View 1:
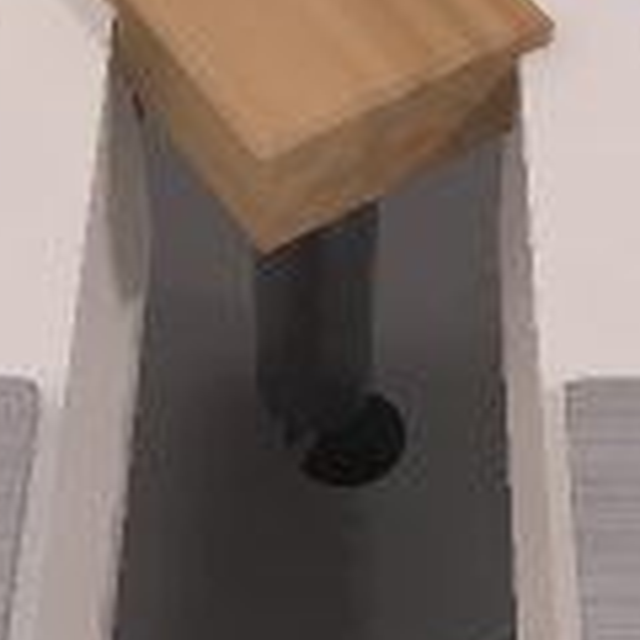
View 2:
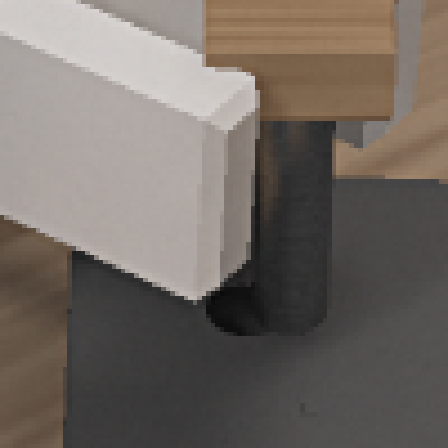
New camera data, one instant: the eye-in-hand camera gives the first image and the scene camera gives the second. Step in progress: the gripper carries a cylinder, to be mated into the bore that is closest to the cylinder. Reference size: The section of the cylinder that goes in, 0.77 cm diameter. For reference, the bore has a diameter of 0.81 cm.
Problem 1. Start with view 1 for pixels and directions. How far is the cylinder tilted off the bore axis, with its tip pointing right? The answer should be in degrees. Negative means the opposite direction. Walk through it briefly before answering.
Tip at (314,386)
30 mm back along its center line: (315,89)
If it were straight, that would be at (300,74)
The difference has a component of 15.3 px right
At about 17.88 px/mm, that's 15.3 / 17.88 = 0.9 mm
Its top leans asin(0.9 / 30) = 2° that way, so its tip points left
Answer: -2

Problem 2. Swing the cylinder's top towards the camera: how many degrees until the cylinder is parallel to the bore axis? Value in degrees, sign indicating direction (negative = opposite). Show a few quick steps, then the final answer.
If it were straight, the cylinder would be seen about 36° from end-on
It's seen about 34° from end-on
Its top leans 36 - 34 = 2° closer to the camera, so its tip points farther from the camera
Answer: -2

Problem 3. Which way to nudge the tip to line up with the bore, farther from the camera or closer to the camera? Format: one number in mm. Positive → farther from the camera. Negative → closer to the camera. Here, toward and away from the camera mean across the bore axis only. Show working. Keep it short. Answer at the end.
View 1: tip at (314,386), bore at (346,436)
View 2: tip at (289,312), bore at (245,310)
Let g be the gap along the axis, d the offset away from view 1's camera, and s the offset to the right in view 1
s ≈ -2.0 mm
In view 1 it looks 3.4 mm out along the axis: 0.57 g + 0.82 d + 0.01 s = 3.4
In view 2 it looks 0.2 mm out along the axis: 0.77 g - 0.3 d - 0.56 s = 0.2
Solving: g = 0.3 mm, d = 3.9 mm
Answer: -3.9
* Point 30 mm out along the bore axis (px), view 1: (338,127)
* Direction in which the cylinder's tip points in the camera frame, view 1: [-0.03, 0.63, 0.77]
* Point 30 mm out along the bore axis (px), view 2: (265,67)
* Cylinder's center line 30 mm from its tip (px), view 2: (296,69)
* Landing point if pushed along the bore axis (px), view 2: (289,314)
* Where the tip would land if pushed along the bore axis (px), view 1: (314,389)
